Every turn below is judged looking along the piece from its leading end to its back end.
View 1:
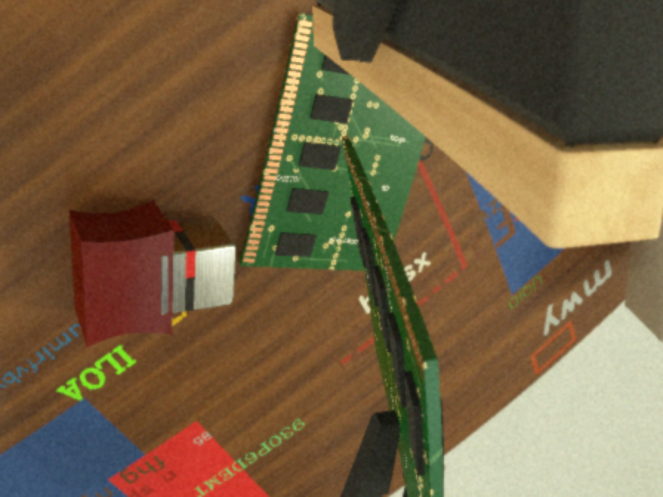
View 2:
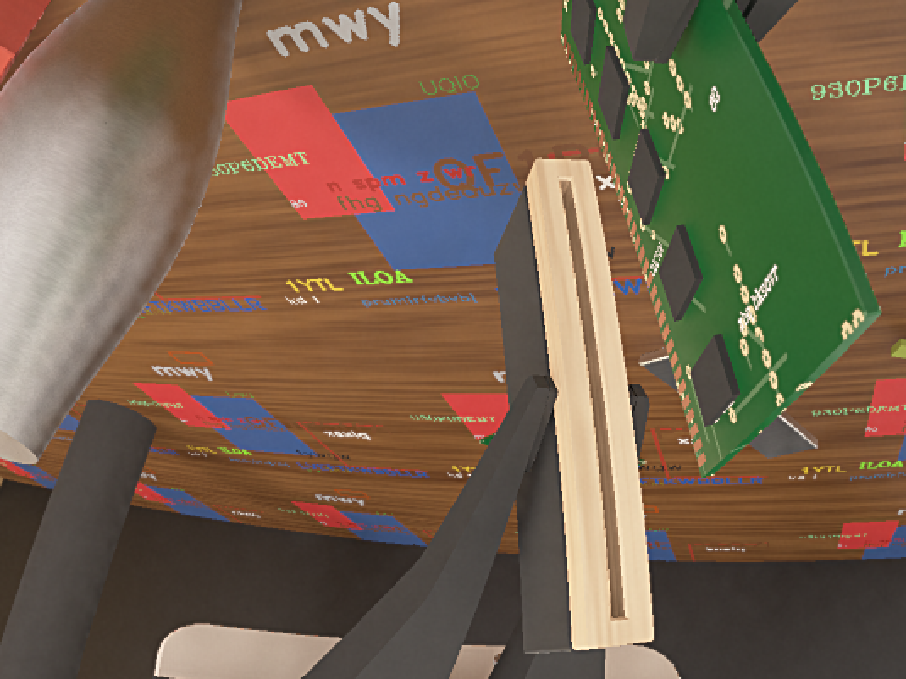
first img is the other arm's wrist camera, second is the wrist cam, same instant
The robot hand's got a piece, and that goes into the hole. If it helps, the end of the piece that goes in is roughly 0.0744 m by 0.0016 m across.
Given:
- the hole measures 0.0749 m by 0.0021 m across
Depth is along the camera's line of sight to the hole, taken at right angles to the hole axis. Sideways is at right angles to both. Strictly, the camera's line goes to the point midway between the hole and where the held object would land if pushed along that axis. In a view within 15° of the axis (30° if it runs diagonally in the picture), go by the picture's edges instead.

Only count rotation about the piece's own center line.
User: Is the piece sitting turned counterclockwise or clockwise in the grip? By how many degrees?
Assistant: Clockwise, 7°
